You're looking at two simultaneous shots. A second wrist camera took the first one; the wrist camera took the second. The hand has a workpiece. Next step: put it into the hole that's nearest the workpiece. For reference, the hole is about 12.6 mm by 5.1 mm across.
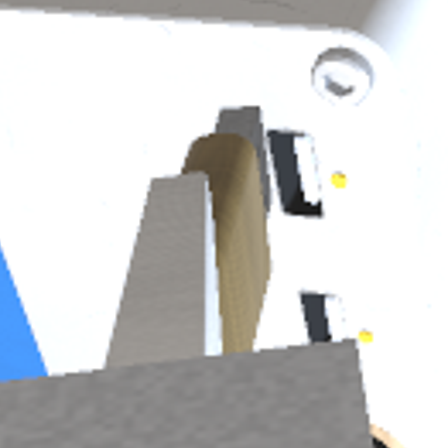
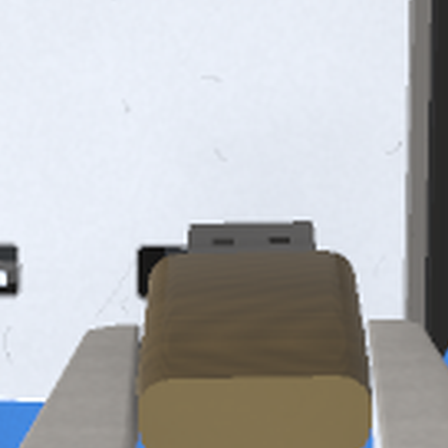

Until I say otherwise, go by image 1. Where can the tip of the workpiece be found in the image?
(247, 153)

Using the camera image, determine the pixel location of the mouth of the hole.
(295, 174)

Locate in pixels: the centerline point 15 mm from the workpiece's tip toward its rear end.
(227, 223)

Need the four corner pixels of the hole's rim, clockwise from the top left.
(266, 129), (308, 133), (323, 218), (283, 213)

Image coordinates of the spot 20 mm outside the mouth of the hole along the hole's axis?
(231, 293)

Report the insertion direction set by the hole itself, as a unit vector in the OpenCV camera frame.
[0.41, -0.71, 0.57]

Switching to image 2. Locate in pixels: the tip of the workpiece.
(251, 243)

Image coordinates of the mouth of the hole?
(200, 273)

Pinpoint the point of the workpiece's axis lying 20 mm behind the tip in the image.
(252, 321)

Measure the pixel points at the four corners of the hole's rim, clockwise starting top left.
(138, 247), (262, 249), (262, 300), (138, 298)

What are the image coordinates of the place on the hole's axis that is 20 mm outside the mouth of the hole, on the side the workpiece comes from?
(155, 295)

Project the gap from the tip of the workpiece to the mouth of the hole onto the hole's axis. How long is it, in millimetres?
4.0 mm

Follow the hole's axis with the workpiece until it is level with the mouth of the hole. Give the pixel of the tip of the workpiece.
(258, 240)

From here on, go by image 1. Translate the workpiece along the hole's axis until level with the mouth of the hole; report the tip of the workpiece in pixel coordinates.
(259, 131)

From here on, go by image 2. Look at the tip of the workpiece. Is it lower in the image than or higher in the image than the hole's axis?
Higher

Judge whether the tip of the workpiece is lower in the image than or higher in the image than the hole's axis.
Higher

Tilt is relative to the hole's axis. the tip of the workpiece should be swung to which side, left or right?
right

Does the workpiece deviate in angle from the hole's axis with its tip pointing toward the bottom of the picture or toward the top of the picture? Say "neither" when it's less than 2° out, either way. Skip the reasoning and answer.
Up

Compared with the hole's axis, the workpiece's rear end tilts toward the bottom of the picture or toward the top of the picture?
Down

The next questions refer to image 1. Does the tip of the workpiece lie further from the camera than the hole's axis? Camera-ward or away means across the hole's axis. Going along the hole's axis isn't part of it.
No

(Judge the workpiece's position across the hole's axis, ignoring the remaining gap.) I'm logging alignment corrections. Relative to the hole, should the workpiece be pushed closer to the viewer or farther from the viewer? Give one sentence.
It should be pushed farther from the viewer.
